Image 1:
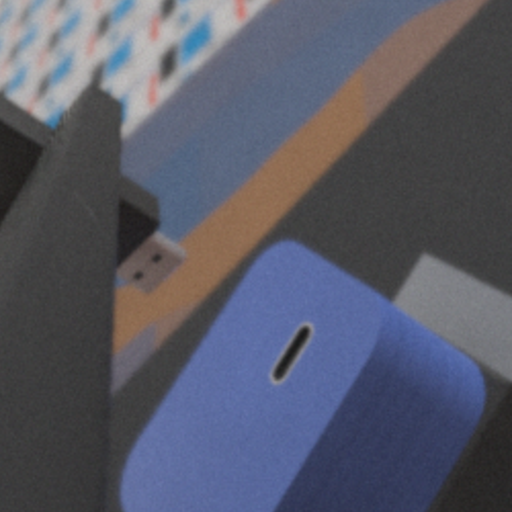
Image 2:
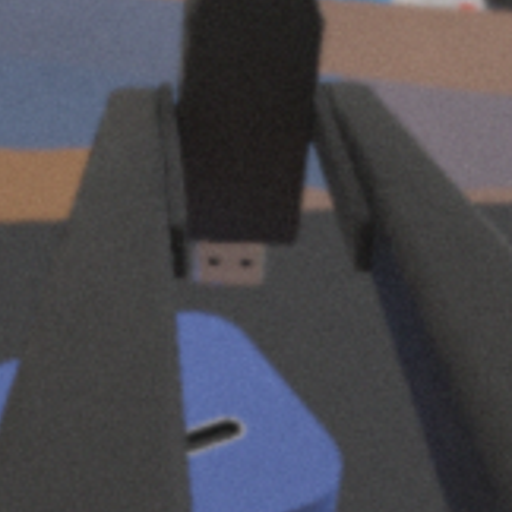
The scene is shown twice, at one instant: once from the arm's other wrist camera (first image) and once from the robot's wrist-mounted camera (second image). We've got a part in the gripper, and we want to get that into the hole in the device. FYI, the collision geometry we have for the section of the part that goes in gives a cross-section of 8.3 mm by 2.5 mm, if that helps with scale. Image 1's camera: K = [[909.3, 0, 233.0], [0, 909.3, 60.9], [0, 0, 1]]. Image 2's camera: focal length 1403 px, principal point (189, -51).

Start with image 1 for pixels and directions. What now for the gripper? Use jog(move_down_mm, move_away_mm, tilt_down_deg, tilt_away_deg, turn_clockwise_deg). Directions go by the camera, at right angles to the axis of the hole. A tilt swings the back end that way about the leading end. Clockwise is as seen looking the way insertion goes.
jog(0.1, 0.1, 0, 0, -26)
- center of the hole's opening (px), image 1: (291, 353)
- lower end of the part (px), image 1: (166, 272)
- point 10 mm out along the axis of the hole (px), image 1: (241, 321)
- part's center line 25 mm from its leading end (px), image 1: (10, 175)
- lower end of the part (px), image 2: (227, 278)
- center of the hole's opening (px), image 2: (208, 435)
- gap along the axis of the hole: 23.9 mm
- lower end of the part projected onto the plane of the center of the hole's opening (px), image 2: (210, 435)
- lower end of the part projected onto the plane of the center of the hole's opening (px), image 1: (292, 352)
